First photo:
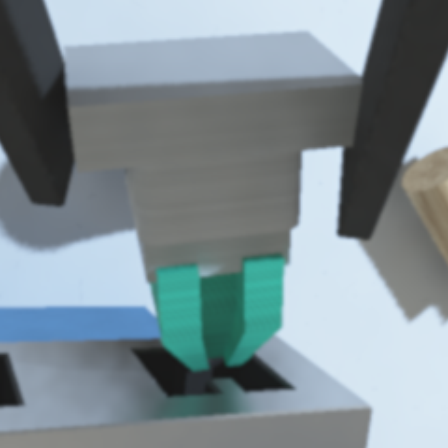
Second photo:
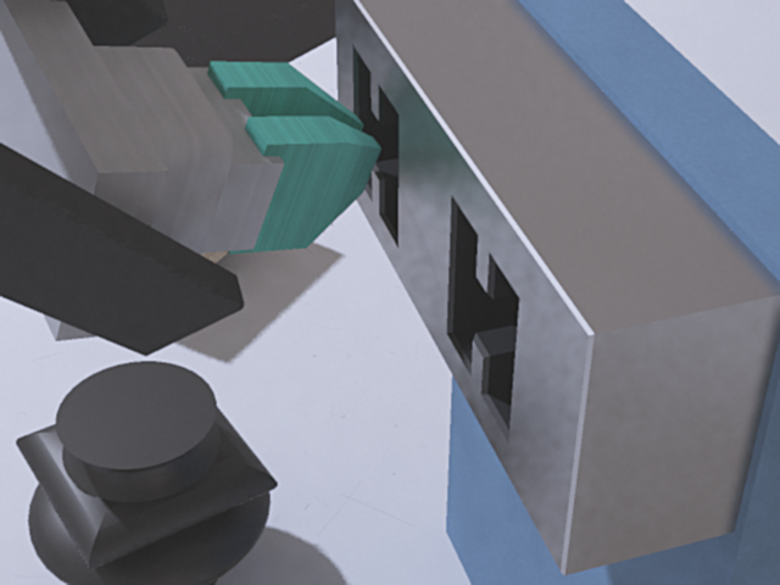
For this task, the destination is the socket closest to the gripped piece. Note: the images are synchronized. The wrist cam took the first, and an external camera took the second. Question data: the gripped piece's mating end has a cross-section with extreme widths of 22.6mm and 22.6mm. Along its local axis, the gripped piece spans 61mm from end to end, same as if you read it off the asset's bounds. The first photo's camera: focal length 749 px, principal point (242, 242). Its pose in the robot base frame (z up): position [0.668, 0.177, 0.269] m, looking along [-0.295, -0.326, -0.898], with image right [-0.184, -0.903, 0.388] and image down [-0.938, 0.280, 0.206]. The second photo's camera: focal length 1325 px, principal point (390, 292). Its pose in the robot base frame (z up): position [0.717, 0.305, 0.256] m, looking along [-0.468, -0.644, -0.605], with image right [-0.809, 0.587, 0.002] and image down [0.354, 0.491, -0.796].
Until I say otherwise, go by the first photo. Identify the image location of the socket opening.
(209, 368)

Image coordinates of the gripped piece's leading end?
(213, 352)

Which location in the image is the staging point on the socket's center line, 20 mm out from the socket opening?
(219, 272)

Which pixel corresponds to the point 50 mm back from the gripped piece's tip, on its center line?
(206, 123)

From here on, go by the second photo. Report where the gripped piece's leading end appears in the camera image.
(359, 153)

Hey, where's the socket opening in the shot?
(375, 145)

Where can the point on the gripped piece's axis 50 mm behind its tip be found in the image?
(92, 161)

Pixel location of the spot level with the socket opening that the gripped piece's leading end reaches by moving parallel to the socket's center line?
(373, 151)

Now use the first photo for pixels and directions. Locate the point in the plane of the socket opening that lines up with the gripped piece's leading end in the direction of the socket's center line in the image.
(212, 364)

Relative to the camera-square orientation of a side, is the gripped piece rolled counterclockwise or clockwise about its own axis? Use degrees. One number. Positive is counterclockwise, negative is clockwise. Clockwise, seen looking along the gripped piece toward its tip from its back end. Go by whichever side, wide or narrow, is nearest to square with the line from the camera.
10

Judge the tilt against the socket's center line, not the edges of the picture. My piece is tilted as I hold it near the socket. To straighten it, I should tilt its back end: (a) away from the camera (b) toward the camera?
a

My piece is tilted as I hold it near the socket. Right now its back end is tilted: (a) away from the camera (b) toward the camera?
b

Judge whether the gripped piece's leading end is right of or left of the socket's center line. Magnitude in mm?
0 mm

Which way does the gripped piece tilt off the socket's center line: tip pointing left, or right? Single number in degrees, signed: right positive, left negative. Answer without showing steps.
6

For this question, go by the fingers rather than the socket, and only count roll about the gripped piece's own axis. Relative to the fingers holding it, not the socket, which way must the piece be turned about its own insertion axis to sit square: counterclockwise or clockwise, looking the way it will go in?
Clockwise

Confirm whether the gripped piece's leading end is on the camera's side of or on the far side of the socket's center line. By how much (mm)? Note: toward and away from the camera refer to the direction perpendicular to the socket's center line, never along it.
far side, 2 mm

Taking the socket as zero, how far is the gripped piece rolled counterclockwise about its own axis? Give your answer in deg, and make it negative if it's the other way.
-9

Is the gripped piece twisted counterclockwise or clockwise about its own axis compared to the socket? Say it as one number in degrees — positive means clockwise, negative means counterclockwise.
9

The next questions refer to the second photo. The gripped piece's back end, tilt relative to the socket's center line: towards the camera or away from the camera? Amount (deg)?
towards, 20°

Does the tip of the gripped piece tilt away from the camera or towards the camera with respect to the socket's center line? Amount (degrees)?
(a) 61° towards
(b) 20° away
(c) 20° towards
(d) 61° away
b
